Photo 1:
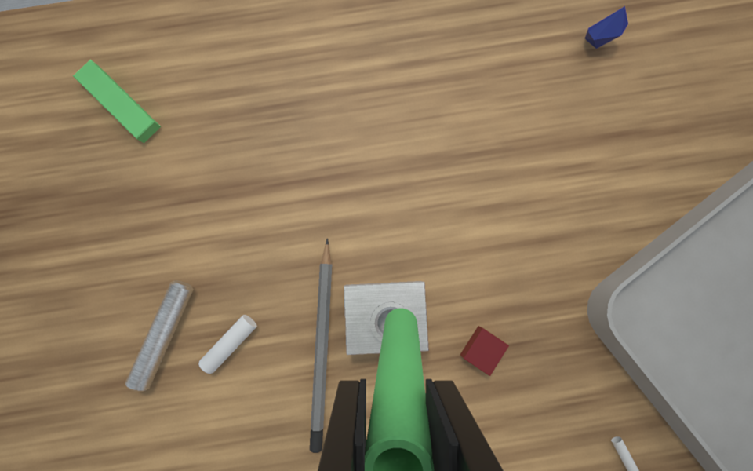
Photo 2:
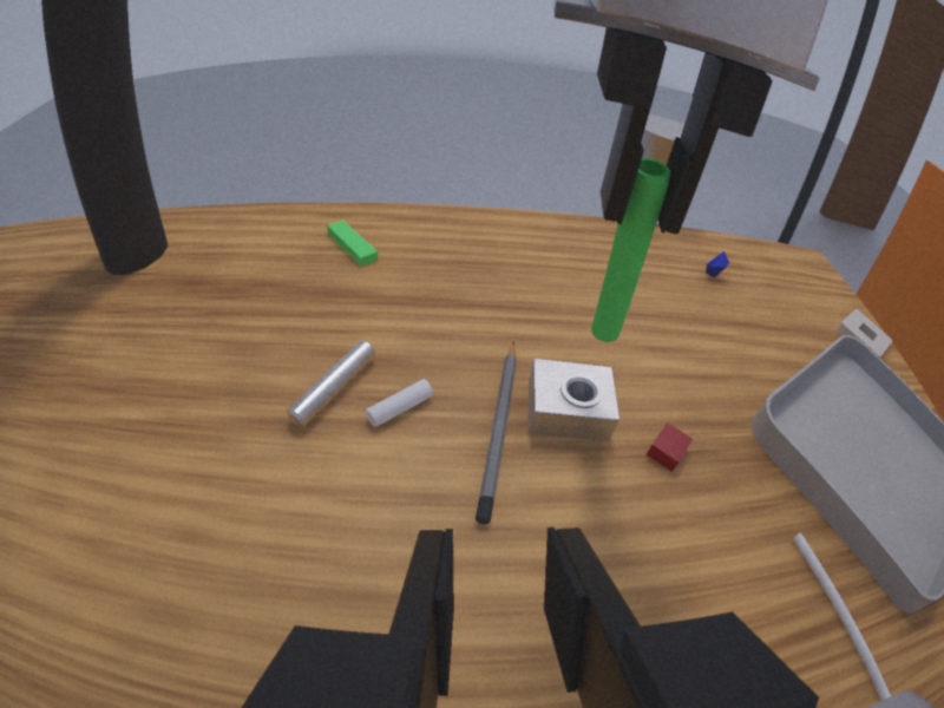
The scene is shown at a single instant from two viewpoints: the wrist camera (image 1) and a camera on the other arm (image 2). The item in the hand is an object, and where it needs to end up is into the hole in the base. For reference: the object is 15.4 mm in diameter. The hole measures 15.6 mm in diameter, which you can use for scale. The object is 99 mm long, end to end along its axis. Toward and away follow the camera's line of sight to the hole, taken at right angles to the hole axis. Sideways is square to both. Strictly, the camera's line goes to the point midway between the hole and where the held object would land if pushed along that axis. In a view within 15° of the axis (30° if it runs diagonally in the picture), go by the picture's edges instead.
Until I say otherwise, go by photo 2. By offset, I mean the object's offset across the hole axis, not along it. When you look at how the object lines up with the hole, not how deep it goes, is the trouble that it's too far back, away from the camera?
Yes
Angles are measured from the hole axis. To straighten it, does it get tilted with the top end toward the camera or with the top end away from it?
Top away
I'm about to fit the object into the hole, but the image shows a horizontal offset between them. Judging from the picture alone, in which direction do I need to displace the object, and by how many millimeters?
Left, 1 mm.
